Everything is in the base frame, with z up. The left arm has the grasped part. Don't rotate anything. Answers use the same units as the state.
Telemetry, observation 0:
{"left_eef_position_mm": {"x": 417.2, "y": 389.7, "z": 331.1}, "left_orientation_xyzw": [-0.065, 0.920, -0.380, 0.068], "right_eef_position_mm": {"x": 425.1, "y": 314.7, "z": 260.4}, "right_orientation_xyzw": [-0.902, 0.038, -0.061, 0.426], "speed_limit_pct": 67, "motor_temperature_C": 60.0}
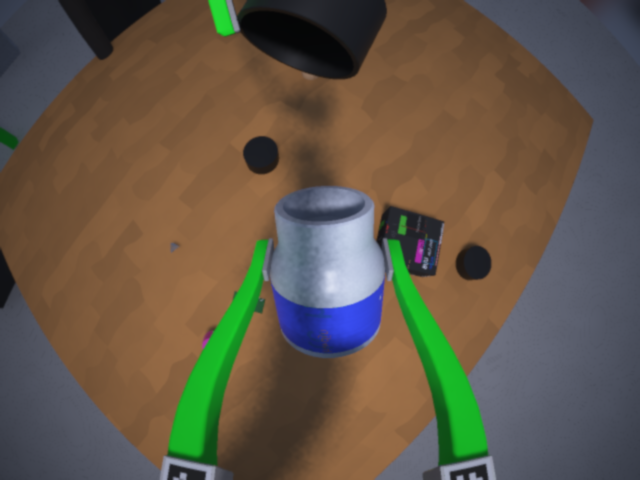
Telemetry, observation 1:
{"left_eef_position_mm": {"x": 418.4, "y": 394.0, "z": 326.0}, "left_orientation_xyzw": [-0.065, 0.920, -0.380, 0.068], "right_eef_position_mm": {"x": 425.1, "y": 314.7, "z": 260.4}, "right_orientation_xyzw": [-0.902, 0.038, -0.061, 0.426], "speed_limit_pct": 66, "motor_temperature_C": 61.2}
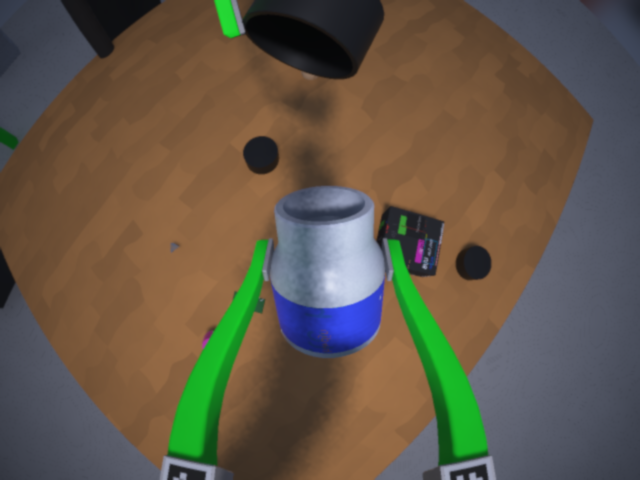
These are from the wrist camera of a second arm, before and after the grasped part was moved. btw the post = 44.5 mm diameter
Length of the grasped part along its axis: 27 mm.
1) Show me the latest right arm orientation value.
[-0.902, 0.038, -0.061, 0.426]
